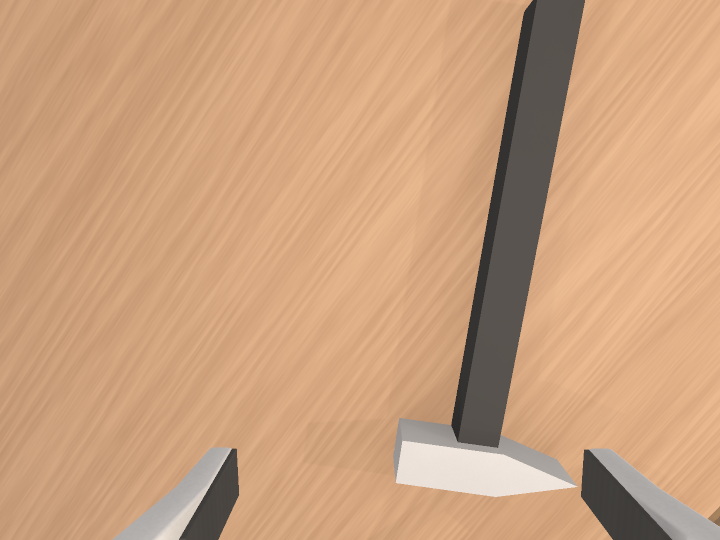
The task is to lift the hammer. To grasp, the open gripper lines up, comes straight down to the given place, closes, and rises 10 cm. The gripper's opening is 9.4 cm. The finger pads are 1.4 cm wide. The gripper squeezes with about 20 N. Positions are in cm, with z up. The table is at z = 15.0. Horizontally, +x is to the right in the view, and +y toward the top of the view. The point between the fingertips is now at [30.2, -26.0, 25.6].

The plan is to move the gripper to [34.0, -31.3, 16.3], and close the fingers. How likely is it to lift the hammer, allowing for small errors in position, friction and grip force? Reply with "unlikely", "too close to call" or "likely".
too close to call

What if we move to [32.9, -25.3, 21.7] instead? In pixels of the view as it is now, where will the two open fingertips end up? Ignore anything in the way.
[345, 387] and [604, 387]

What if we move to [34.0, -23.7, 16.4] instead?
[373, 312] and [568, 311]

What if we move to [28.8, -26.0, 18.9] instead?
[254, 376] and [469, 375]

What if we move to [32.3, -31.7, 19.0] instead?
[335, 497] and [545, 499]
